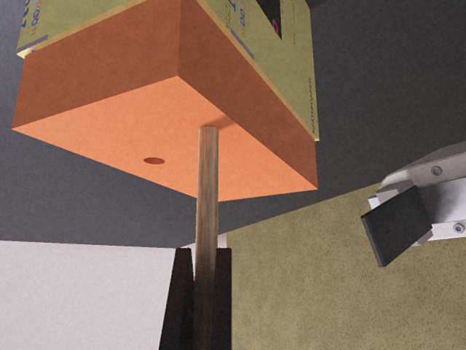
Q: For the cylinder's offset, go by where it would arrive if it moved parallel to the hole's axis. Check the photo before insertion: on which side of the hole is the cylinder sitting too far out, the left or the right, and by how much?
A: The right, 14.6 mm

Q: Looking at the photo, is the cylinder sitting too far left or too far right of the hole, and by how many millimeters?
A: Too far right, 14.6 mm

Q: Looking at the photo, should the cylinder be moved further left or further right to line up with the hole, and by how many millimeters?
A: Further left, 14.6 mm

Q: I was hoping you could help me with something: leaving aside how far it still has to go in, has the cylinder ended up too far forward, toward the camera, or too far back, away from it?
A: forward

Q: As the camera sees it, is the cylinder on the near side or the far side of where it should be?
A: the near side
